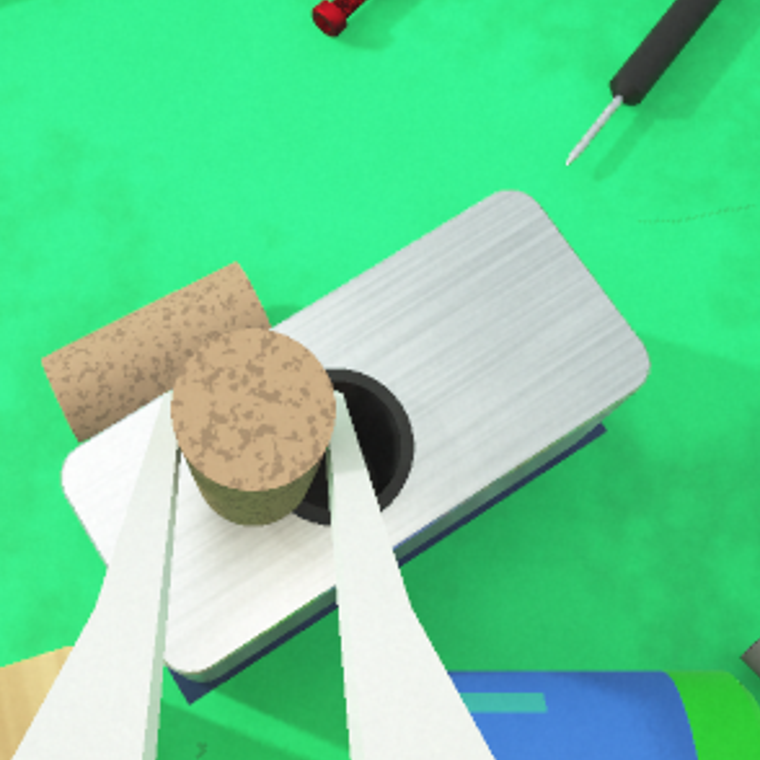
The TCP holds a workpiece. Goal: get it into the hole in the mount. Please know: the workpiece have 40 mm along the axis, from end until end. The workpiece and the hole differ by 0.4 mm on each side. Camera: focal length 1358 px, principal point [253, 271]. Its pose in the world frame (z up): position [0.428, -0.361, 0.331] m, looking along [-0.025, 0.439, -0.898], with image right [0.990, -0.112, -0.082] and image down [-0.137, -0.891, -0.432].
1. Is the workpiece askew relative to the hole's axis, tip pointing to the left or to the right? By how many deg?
0°
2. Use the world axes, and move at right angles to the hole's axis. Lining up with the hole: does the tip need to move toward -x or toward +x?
+x
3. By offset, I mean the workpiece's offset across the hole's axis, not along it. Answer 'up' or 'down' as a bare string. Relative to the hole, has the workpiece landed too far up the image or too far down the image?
down
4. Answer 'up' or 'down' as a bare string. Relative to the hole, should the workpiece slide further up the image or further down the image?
up
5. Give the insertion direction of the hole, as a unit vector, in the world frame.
[-0.07, 0.14, -0.99]
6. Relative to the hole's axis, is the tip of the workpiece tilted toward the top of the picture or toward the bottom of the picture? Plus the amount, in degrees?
0°
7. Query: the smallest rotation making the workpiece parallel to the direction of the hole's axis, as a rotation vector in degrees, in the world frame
[0, 0, 0]
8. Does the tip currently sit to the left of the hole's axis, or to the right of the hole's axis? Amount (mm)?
Left, 12.1 mm
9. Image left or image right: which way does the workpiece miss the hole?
Image left
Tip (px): [253, 467]
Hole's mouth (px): [336, 444]
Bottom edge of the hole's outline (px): [337, 509]
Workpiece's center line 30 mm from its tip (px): [253, 425]
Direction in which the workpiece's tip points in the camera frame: [0.00, 0.31, 0.95]
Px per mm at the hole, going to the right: 6.8
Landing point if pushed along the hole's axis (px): [253, 468]
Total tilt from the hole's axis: 0°
